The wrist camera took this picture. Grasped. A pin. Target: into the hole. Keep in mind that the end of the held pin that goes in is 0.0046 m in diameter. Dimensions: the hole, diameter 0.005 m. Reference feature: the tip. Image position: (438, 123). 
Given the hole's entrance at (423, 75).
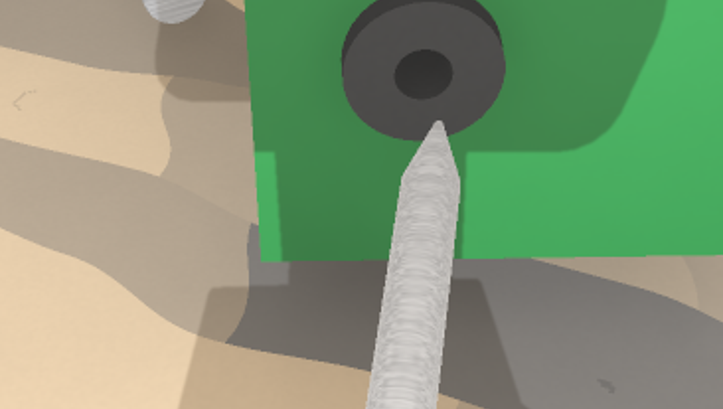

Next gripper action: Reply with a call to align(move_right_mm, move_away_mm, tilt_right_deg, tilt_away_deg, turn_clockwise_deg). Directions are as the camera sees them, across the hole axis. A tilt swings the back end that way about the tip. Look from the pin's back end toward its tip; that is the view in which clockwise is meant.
align(-0.7, -0.1, 10, -5, 0)
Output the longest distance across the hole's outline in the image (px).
59
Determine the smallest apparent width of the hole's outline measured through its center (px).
49
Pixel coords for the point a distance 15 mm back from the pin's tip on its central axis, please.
(420, 262)
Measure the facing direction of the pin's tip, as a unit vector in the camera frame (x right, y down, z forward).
[0.16, -0.77, 0.61]
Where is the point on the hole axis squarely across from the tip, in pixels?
(429, 124)
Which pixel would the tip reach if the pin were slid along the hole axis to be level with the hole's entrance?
(432, 74)
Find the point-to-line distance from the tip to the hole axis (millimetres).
1
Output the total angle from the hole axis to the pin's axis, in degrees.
11
